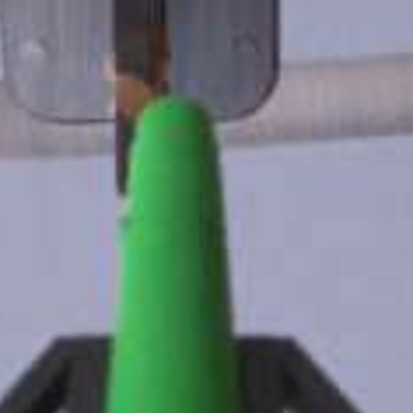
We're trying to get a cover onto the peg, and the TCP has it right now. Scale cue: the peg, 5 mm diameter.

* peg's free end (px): (134, 100)
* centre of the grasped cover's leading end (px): (175, 132)
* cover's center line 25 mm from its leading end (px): (175, 218)
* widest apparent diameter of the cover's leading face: 79 px
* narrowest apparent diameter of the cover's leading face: 72 px
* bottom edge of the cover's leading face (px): (174, 168)
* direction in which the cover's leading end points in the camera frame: [0.07, -0.55, 0.83]
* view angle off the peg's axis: 13 deg
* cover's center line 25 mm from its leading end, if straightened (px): (179, 190)
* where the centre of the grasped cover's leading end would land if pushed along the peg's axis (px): (175, 125)
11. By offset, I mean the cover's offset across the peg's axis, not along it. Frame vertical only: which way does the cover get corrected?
Toward the top
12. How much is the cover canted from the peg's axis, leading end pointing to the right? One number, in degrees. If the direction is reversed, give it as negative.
1
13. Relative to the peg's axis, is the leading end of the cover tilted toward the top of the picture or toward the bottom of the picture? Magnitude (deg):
up, 7 deg
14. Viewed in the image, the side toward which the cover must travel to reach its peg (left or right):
Left
